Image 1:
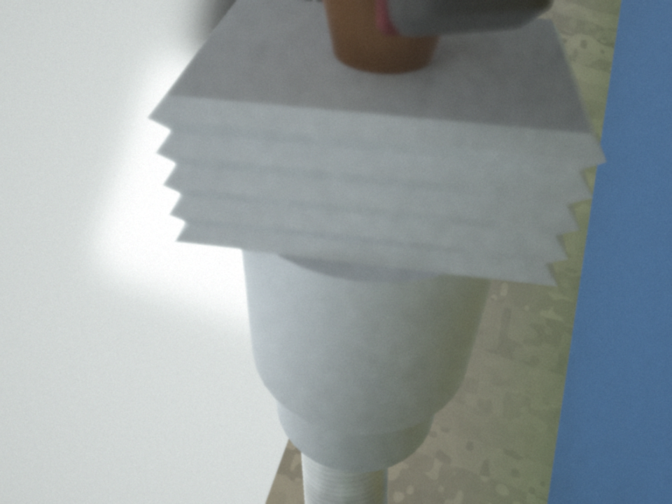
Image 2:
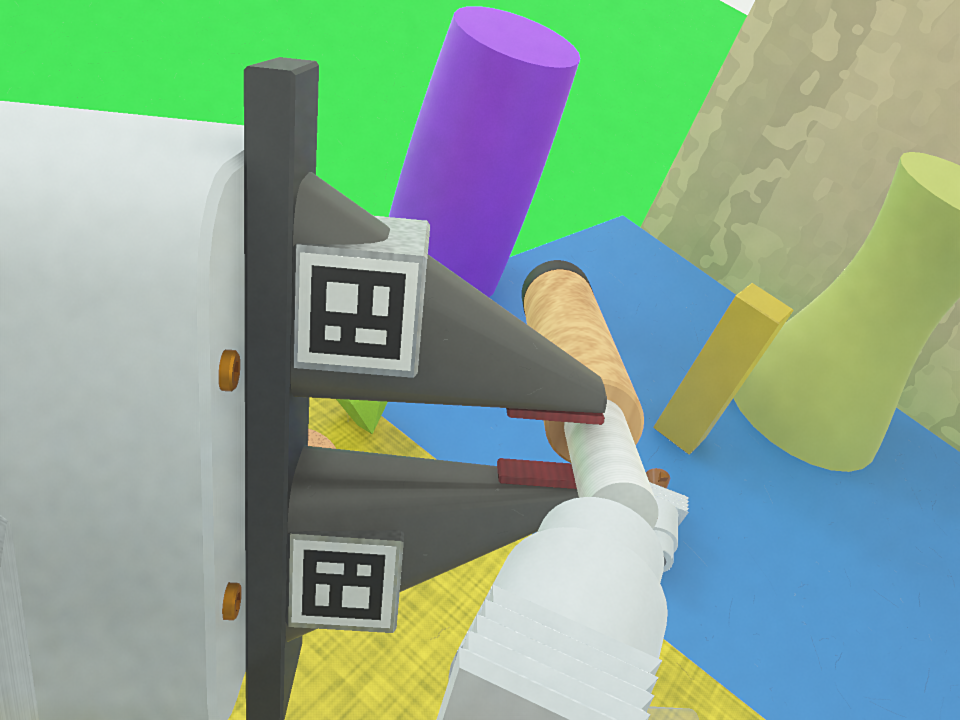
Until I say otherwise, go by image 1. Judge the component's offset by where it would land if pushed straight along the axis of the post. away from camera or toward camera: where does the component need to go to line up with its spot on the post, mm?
away from camera, 3.6 mm
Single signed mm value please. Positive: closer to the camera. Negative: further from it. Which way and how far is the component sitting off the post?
3.6
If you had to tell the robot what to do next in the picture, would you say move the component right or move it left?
I'd say move it left.
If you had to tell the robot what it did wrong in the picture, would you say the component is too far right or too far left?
I'd say it's too far right.
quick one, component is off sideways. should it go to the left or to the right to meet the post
to the left
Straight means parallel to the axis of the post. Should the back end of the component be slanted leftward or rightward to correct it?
It should be slanted leftward.
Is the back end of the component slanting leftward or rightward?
It slants rightward.
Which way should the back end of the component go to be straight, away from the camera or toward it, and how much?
Away from the camera, 20 degrees.
